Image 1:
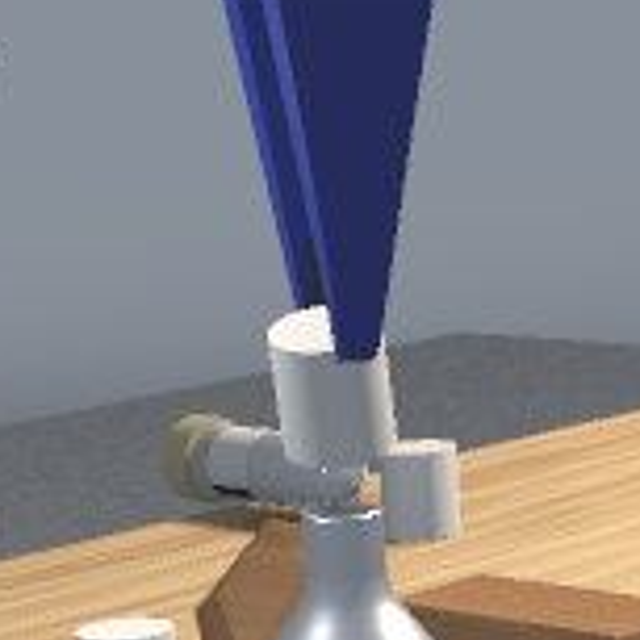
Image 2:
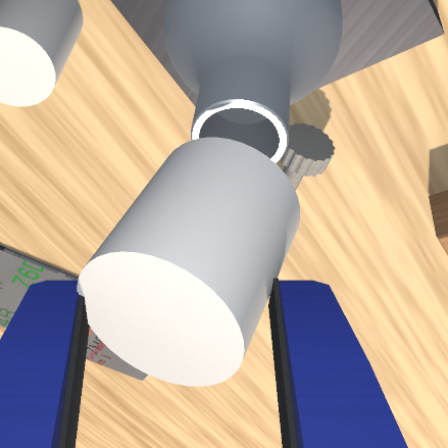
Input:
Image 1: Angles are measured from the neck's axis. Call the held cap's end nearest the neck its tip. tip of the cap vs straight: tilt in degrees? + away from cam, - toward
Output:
+16.0°

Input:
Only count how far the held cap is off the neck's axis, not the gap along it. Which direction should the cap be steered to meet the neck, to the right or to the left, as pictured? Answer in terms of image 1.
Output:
It should be steered to the left.

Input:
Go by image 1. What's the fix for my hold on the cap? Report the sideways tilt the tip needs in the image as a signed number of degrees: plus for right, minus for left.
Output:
-3.4°

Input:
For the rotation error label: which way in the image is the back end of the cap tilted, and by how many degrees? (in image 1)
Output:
Left, 3.4°

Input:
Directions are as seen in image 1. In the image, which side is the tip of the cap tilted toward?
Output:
Right
